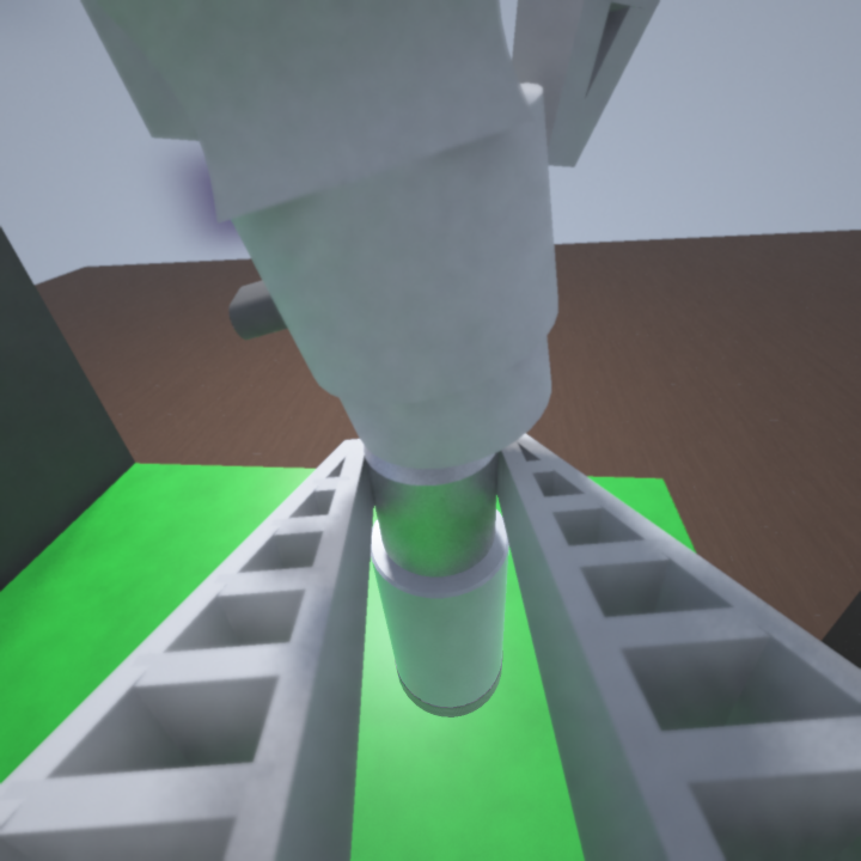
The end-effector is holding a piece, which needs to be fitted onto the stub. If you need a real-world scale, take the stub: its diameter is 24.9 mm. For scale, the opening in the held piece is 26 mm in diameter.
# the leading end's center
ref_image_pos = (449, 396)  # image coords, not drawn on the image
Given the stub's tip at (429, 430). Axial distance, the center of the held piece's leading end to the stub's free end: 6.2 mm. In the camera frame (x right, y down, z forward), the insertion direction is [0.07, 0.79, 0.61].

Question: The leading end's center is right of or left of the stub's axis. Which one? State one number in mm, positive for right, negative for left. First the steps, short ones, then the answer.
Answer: Leading end at (449, 396), stub at (429, 430)
Gap along the axis ≈ 6.2 mm
Pushed straight on, it lands at (451, 424)
Its miss has a component of 21.7 px right
Scale that way ≈ 5.46 px/mm
Offset = 21.7 / 5.46 = 4.0 mm
Answer: 4.0

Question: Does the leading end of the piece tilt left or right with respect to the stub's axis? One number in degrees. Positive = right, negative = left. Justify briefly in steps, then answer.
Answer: Leading end at (449, 396)
50 mm back along its center line: (340, 21)
If it were straight, that would be at (431, 4)
The difference has a component of 89.6 px left
At about 9.48 px/mm, that's 89.6 / 9.48 = 9.5 mm
Its tail end leans asin(9.5 / 50) = 11° that way, so its leading end points right
Answer: 11

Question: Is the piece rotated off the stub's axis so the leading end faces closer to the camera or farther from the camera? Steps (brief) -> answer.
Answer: If it were straight, the piece would be seen about 58° from end-on
It's seen about 53° from end-on
Its tail end leans 58 - 53 = 5° closer to the camera, so its leading end points farther from the camera
Answer: farther

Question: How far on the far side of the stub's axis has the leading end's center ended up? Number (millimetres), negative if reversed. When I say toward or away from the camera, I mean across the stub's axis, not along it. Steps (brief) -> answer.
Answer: Leading end at (449, 396), stub at (429, 430)
Gap along the axis ≈ 6.2 mm
Pushed straight on, it lands at (451, 424)
Its miss has a component of 3.8 px farther from the camera
Scale that way ≈ 3.23 px/mm
Offset = 3.8 / 3.23 = 1.2 mm
Answer: 1.2

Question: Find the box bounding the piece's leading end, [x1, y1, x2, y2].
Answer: [357, 341, 550, 469]

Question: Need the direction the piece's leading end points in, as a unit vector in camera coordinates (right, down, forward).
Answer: [0.26, 0.71, 0.65]

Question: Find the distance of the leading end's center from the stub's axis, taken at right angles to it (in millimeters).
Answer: 4.1
